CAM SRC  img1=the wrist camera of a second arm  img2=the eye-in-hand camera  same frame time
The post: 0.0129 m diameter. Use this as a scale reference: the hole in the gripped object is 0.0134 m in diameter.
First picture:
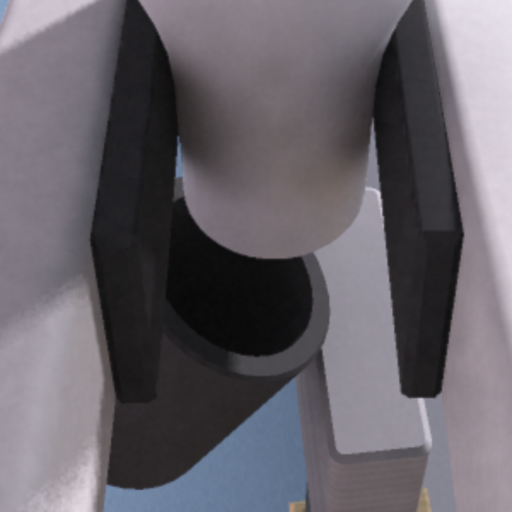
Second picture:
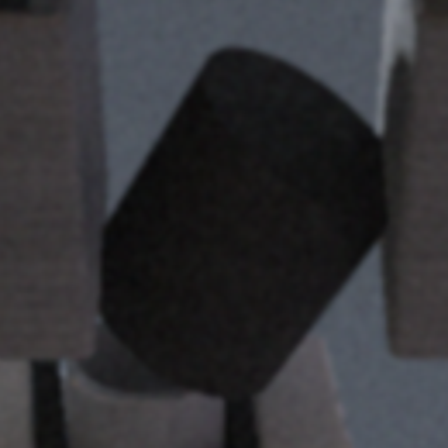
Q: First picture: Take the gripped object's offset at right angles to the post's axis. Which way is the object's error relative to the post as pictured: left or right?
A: Left
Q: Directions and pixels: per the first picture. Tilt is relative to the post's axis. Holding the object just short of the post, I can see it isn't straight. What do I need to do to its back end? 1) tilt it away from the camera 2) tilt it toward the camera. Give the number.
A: 1
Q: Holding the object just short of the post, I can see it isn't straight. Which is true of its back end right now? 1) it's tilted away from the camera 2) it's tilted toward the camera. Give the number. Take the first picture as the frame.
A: 2
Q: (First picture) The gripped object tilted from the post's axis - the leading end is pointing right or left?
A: right
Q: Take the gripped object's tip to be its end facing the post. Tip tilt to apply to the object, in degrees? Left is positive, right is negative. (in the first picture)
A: +31°
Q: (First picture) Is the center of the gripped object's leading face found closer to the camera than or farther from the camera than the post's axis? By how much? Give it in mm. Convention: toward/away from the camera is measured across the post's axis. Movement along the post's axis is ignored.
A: closer, 3.6 mm
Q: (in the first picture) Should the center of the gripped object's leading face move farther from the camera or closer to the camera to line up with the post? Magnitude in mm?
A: farther, 3.6 mm
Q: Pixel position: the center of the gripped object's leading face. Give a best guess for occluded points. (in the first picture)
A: (234, 270)
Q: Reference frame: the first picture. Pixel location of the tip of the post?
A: (274, 183)
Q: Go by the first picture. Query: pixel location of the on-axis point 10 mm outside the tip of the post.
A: (274, 260)
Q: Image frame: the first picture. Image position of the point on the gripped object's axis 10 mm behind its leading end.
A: (169, 337)
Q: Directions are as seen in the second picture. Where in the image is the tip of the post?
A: (141, 352)
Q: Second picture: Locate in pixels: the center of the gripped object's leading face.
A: (179, 318)
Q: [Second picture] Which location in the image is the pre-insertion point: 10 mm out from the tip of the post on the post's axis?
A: (135, 241)
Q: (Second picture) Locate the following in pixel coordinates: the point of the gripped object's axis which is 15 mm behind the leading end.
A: (285, 164)
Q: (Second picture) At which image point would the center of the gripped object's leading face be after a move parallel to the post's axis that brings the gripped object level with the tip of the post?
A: (181, 378)
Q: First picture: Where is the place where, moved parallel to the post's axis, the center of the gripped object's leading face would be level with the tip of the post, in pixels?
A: (232, 226)
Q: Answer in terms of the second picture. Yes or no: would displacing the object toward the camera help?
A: No
